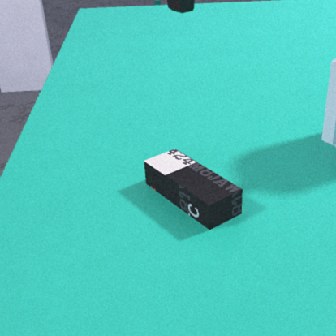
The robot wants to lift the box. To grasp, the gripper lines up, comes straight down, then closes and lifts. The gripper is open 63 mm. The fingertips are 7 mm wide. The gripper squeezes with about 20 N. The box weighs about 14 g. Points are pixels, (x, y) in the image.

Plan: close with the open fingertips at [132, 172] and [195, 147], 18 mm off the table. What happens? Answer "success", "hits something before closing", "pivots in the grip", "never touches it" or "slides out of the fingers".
success
